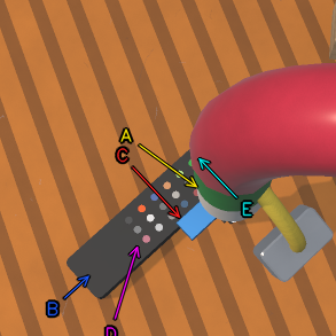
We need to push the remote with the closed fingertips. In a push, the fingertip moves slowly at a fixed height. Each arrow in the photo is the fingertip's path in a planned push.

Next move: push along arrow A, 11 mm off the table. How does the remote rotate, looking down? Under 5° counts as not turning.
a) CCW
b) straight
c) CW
c
